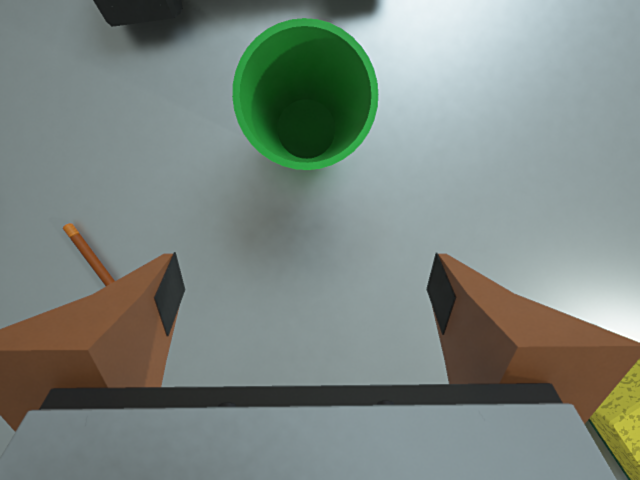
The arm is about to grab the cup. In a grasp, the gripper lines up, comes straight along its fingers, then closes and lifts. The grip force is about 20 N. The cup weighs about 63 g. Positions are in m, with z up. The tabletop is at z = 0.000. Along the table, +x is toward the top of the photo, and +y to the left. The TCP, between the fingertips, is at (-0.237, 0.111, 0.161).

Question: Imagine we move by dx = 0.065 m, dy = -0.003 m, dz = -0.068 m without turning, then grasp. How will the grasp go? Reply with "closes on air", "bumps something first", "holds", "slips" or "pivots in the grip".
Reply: holds

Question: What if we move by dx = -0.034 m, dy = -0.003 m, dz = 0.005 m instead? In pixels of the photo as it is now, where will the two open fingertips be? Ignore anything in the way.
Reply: (188, 371) and (438, 368)

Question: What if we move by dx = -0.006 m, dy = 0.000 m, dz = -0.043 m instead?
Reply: (211, 265) and (401, 265)

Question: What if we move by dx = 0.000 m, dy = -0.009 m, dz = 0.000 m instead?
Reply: (206, 271) and (454, 271)
